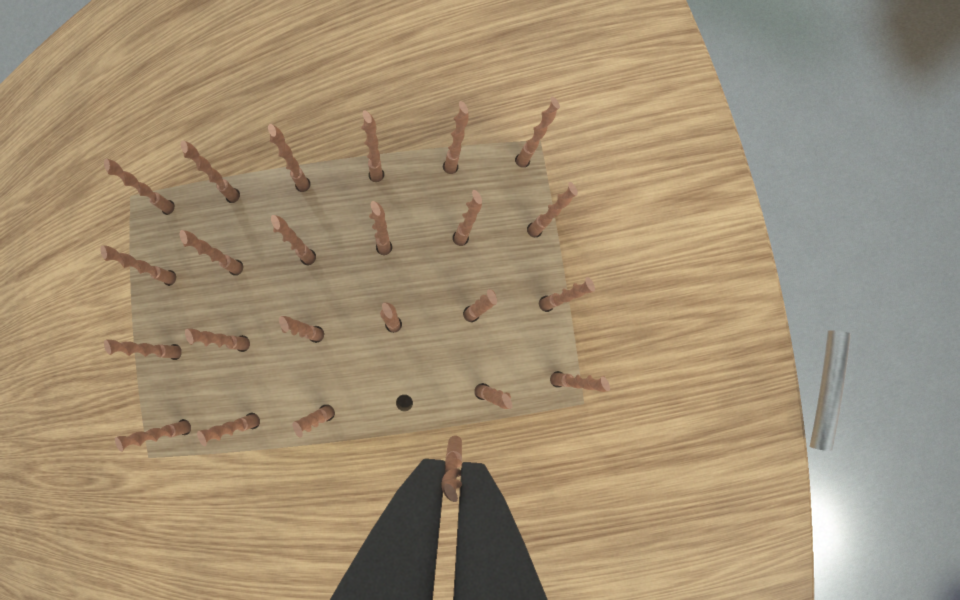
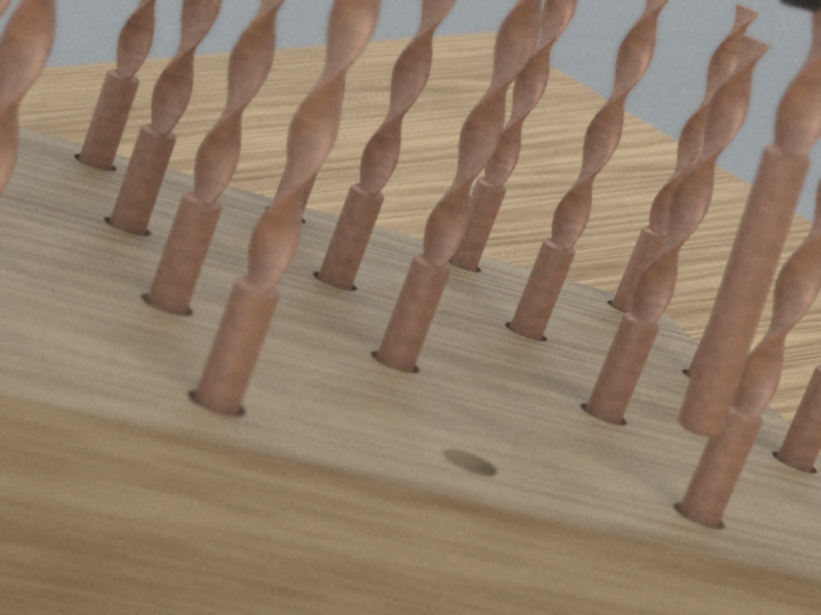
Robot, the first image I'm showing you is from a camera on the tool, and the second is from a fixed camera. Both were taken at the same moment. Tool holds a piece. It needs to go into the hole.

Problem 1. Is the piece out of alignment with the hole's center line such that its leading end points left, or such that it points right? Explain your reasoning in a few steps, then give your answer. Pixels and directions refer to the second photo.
Leading end at [698, 429]
30 mm back along its center line: [794, 134]
If it were straight, that would be at [820, 141]
The difference has a component of 27.6 px left
At about 10.92 px/mm, that's 27.6 / 10.92 = 2.5 mm
Its rear end leans asin(2.5 / 30) = 5° that way, so its leading end points right
Final answer: right

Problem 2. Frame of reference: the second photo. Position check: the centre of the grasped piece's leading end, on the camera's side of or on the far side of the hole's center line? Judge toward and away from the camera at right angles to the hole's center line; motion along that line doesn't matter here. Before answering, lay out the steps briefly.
Leading end at [698, 429], hole at [470, 462]
Gap along the axis ≈ 13.6 mm
Pushed straight in, it lands at [646, 552]
Its miss has a component of 15.9 px towards the camera
Scale that way ≈ 3.07 px/mm
Offset = 15.9 / 3.07 = 5.2 mm
Final answer: camera's side

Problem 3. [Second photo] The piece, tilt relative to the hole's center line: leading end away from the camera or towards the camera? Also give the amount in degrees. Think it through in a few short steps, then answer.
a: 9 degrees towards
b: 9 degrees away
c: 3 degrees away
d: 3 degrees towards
If it were straight, the piece would be seen about 76° from end-on
It's seen about 73° from end-on
Its rear end leans 76 - 73 = 3° towards the camera, so its leading end points away from the camera
Final answer: c

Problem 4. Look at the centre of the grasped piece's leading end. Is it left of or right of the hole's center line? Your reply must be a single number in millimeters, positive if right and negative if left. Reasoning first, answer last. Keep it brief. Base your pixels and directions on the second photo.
Leading end at [698, 429], hole at [470, 462]
Gap along the axis ≈ 13.6 mm
Pushed straight in, it lands at [646, 552]
Its miss has a component of 197.5 px right
Scale that way ≈ 10.06 px/mm
Offset = 197.5 / 10.06 = 19.6 mm
Final answer: 19.6

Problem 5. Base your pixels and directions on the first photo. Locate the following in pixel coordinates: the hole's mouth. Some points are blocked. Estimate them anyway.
[404, 402]

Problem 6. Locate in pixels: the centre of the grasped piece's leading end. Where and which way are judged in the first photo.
[455, 442]

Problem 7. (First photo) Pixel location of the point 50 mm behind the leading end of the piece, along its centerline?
[452, 477]

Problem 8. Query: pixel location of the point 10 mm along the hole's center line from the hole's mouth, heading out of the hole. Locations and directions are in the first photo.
[404, 405]

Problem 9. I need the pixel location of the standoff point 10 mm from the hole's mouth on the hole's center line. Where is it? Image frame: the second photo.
[504, 374]

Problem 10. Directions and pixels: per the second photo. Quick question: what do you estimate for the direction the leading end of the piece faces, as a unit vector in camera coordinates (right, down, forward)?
[-0.25, 0.93, 0.28]

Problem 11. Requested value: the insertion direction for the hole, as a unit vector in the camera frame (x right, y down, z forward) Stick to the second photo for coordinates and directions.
[-0.34, 0.91, 0.24]

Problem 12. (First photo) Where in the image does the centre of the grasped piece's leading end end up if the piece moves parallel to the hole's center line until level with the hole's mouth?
[452, 436]
